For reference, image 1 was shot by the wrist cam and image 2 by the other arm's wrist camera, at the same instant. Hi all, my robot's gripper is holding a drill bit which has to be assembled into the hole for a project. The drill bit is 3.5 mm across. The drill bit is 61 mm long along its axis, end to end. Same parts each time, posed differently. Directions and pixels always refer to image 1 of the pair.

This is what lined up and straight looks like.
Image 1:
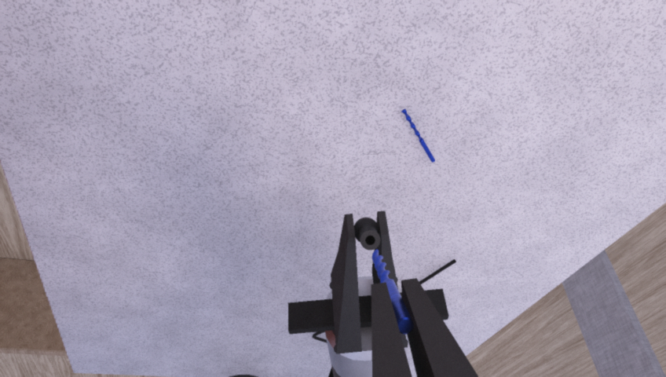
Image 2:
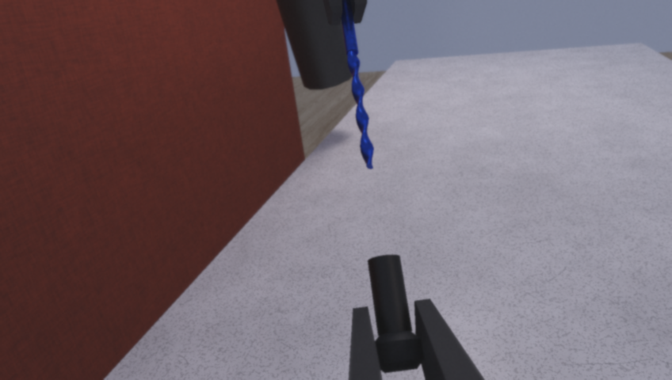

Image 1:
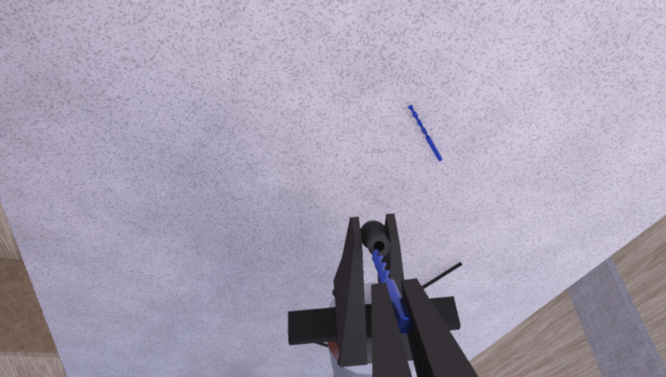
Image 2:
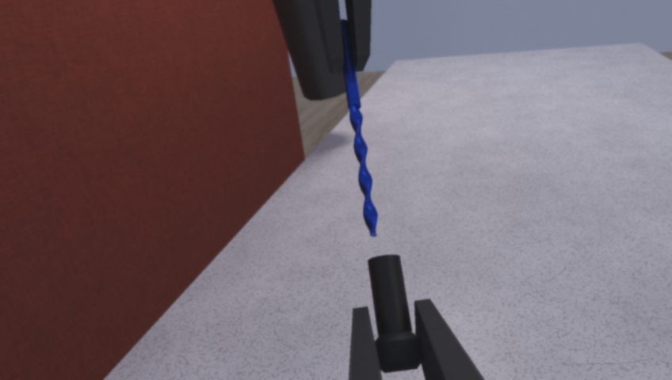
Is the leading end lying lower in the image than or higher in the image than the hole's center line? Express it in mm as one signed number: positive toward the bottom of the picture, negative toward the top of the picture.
+1.5

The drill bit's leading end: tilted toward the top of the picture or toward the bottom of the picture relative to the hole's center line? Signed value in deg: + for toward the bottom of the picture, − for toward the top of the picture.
0

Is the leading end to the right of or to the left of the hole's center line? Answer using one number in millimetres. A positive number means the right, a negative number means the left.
-1.5
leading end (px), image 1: [376, 254]
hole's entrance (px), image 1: [379, 246]
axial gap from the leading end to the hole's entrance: 5.4 mm
